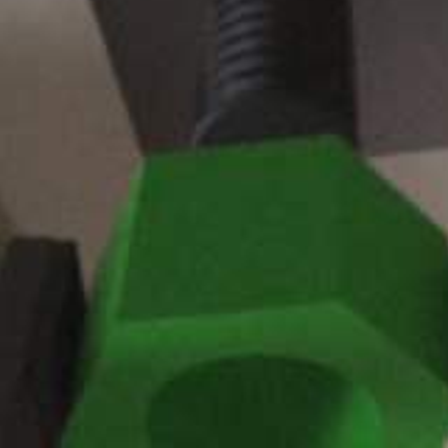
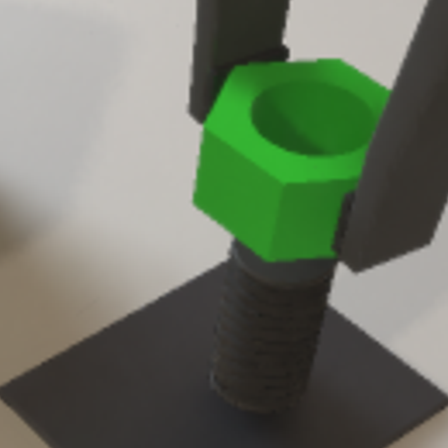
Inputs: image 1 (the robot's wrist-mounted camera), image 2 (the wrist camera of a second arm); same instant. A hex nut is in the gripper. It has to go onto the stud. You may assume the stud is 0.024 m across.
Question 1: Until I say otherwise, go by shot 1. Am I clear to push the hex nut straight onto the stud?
Yes. It's lined up and straight, so slide it straight on.
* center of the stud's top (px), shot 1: (274, 158)
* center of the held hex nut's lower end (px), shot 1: (269, 252)
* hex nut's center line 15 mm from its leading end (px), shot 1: (264, 374)
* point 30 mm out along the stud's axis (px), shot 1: (266, 381)
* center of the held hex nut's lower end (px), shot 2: (295, 196)
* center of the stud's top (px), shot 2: (285, 247)
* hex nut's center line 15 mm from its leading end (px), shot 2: (307, 139)
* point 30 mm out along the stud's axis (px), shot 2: (309, 137)
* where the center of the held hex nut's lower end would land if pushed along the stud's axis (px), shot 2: (284, 247)
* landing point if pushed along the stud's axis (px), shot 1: (272, 158)
